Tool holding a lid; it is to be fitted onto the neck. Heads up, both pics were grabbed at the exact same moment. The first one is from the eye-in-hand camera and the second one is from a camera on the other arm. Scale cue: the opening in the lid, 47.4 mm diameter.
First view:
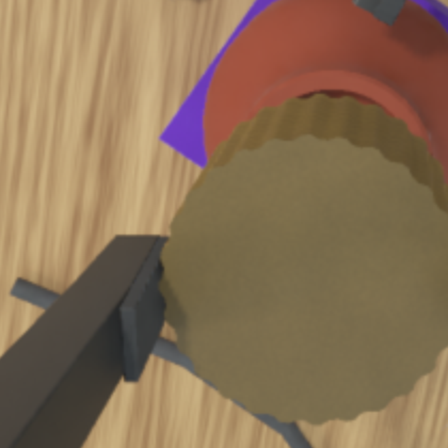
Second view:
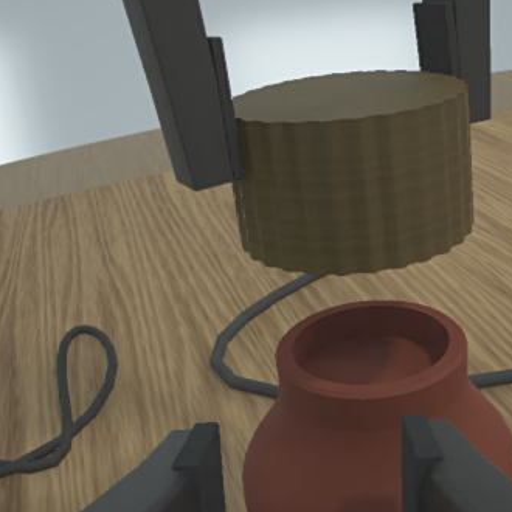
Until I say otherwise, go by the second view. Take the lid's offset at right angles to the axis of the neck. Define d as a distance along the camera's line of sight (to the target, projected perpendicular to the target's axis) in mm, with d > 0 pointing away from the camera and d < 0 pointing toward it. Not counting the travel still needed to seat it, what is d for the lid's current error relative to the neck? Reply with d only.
1.7

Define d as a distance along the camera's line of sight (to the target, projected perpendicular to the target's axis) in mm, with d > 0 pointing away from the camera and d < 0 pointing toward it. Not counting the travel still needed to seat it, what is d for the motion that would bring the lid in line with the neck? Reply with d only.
-1.7
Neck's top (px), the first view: [333, 170]
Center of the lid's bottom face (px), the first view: [324, 221]
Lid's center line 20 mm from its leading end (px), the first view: [316, 258]
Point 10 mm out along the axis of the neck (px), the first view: [330, 183]
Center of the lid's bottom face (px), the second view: [356, 226]
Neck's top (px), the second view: [370, 341]
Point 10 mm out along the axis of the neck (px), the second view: [367, 304]
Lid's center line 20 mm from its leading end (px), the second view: [348, 141]
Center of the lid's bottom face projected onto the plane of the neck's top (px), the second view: [366, 338]
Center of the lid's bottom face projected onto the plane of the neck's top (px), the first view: [332, 177]
